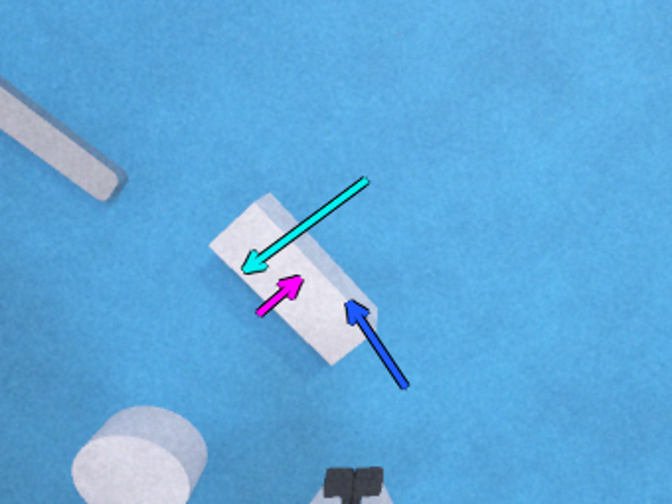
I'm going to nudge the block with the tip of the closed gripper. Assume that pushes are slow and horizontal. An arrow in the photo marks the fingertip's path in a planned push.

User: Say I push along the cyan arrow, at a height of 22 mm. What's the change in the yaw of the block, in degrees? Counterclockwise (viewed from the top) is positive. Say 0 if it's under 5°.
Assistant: 41
